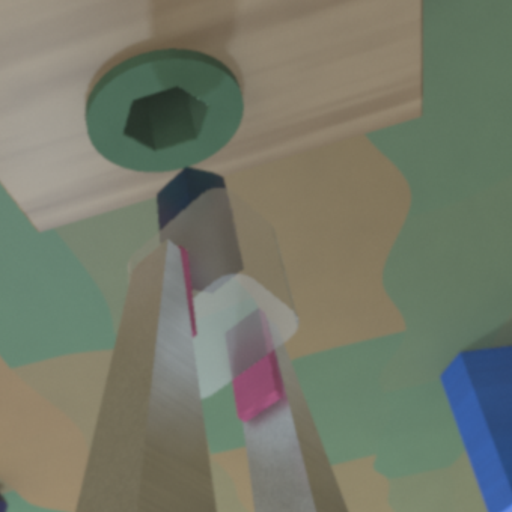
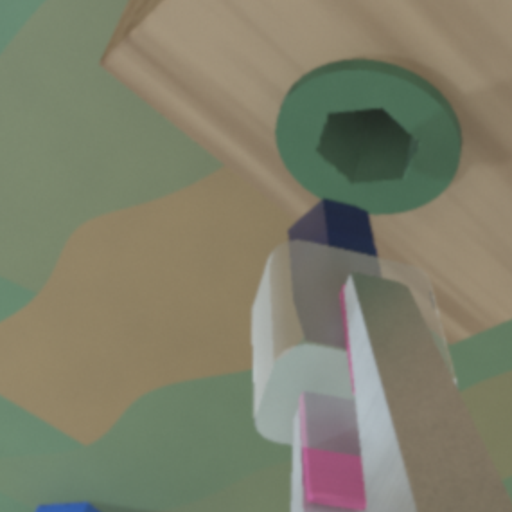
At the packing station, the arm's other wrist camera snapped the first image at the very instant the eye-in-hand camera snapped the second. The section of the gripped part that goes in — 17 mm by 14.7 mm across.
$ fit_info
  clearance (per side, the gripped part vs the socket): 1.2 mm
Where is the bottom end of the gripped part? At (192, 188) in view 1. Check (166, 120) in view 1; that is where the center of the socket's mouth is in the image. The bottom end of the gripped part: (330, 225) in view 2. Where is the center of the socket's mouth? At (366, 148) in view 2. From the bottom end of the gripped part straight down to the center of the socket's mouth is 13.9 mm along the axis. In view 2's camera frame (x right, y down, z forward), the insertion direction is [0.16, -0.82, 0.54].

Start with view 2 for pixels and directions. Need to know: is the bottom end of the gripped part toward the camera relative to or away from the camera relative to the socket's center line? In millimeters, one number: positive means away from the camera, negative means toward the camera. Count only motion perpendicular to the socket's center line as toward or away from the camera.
7
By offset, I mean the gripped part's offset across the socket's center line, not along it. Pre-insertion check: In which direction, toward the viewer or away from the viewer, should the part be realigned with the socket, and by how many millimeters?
Toward the viewer, 7 mm
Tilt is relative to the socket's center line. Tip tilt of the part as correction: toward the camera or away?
As correction, the tip should be tilted 17° toward the camera.
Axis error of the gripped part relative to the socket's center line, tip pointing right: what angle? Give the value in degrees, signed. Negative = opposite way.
-12
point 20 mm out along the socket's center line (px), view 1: (181, 192)
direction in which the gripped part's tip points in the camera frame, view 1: [-0.09, -0.66, 0.74]
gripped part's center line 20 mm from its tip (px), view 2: (339, 289)
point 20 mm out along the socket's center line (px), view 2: (349, 227)
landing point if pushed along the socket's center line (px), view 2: (343, 171)
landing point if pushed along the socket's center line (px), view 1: (182, 140)
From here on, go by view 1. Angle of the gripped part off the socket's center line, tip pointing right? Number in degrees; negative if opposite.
3
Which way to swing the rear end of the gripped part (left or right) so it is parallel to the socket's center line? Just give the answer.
right
